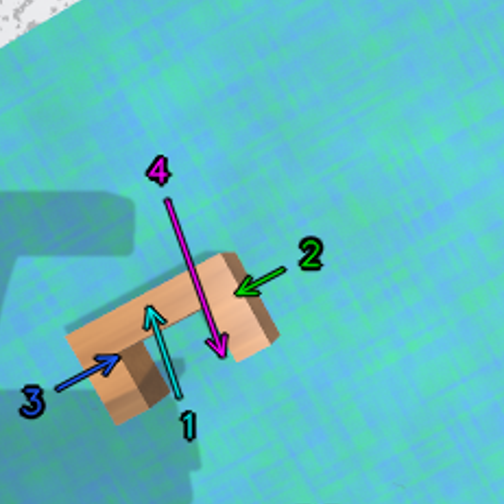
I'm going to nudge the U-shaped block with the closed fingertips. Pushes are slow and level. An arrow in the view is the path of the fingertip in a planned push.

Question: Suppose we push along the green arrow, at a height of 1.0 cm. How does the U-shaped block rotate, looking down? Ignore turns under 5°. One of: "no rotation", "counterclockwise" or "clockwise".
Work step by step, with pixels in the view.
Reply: The push goes from (283, 269) to (237, 293).
In the view, it goes mostly left.
The center of mass is at (173, 326).
The push's line passes through the center of mass.
Pushing left, through the center of mass, slides it with almost no turn.
Answer: no rotation
